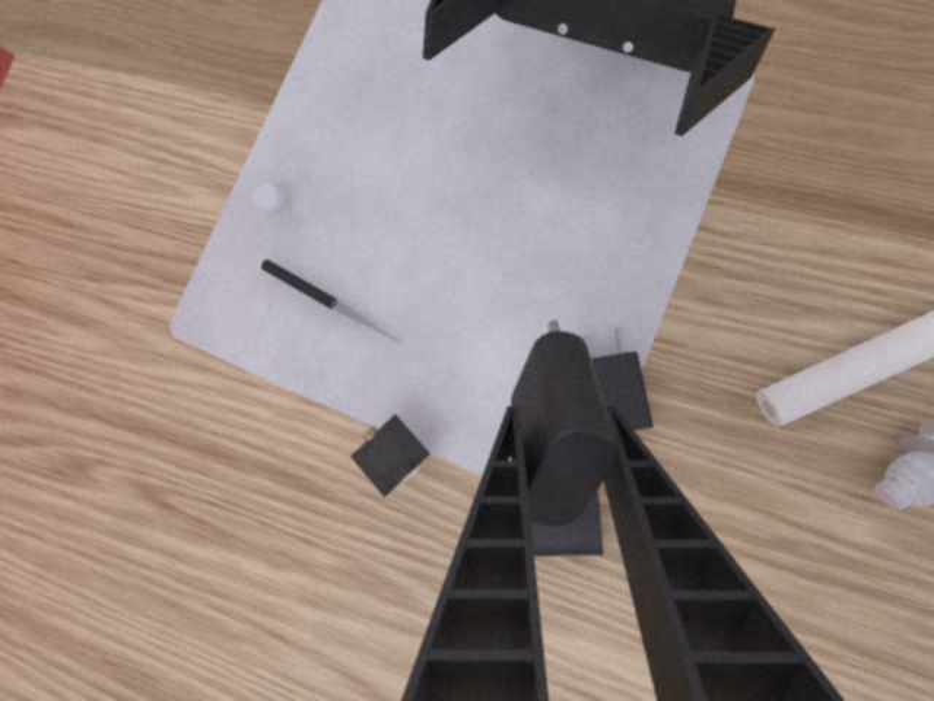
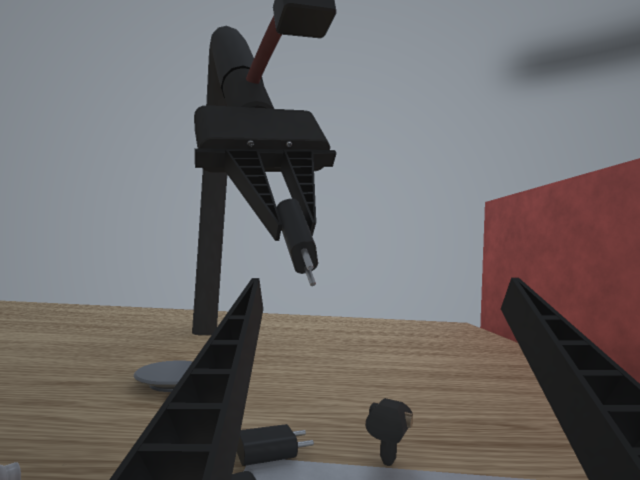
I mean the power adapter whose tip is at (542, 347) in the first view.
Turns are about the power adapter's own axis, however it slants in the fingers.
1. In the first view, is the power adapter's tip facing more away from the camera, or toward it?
Away
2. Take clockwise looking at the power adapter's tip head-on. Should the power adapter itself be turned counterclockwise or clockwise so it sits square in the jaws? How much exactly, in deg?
Clockwise, 17°
